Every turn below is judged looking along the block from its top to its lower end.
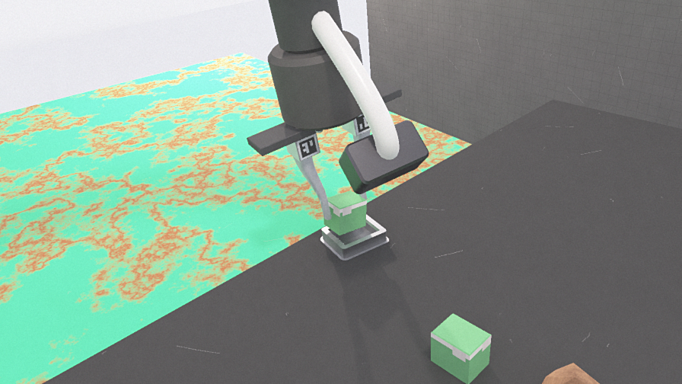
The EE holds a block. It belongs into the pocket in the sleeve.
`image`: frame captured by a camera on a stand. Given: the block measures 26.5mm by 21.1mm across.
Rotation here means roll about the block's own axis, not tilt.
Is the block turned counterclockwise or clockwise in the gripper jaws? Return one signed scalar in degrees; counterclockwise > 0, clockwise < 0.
5
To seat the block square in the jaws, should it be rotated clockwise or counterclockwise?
Clockwise
